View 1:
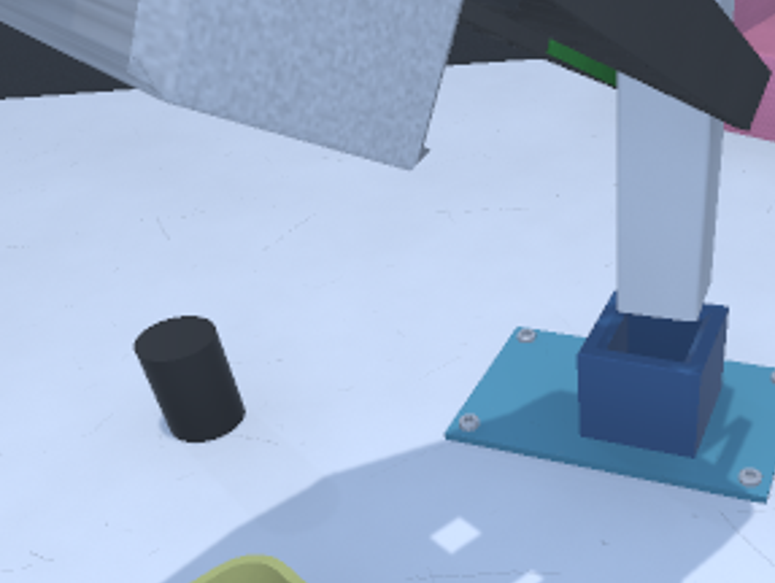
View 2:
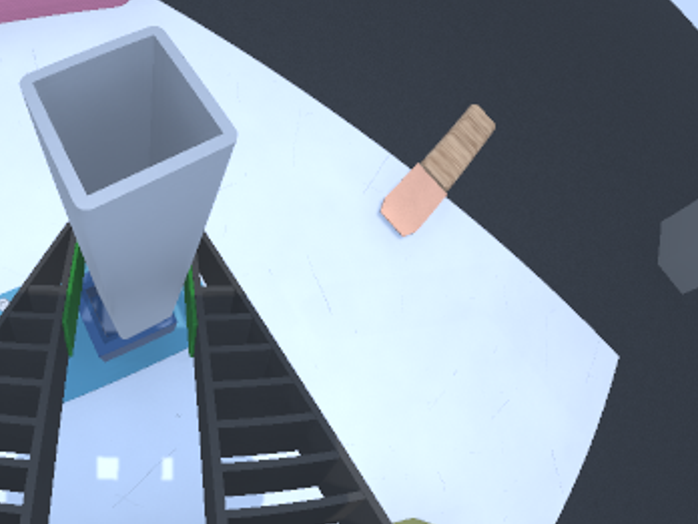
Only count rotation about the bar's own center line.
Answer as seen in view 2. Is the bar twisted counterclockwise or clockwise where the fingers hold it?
counterclockwise
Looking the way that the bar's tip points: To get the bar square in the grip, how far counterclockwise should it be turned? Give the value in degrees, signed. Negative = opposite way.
-27
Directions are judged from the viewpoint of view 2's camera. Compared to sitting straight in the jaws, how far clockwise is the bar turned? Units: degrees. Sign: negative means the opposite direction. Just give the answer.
-27
